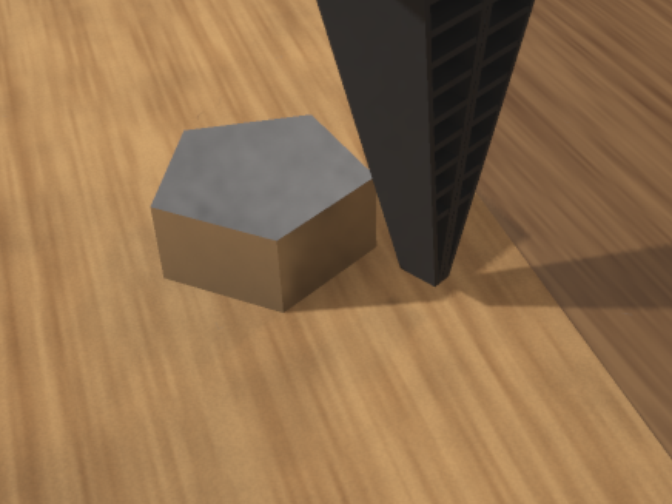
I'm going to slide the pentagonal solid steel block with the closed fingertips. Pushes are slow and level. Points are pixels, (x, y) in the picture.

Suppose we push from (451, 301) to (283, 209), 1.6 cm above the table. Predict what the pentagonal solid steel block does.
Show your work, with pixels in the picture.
In the picture, it goes mostly left.
The center of mass is at (263, 207). Projected to the push's height, it's at (262, 195).
The push's line passes through the center of mass.
Pushing left, through the center of mass, slides it with almost no turn.
Answer: It slides along with almost no turn.
